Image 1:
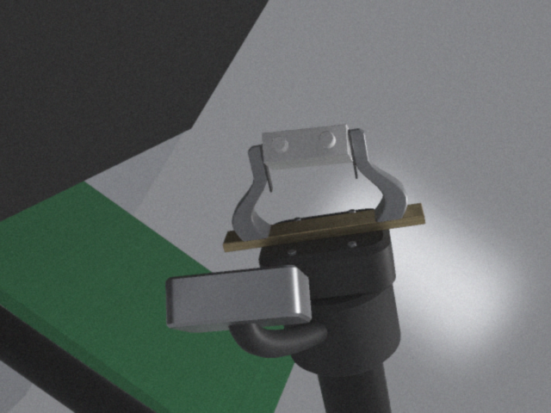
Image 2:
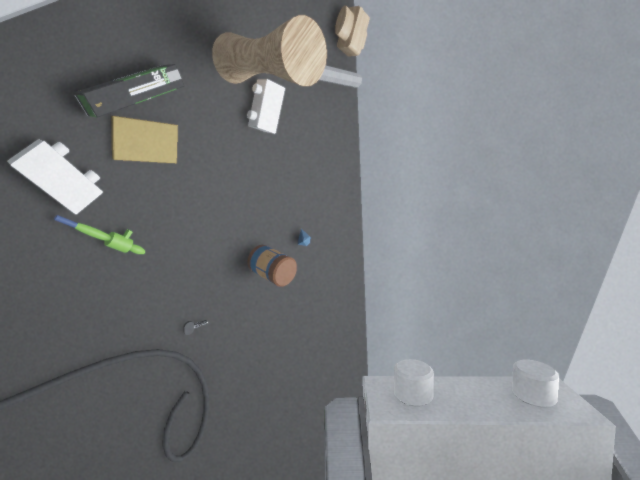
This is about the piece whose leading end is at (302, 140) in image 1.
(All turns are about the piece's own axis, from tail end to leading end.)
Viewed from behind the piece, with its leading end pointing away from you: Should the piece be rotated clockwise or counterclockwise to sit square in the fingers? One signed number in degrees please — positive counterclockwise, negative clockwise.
-4

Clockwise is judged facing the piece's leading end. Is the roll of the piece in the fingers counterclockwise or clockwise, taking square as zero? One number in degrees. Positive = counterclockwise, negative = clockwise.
-4
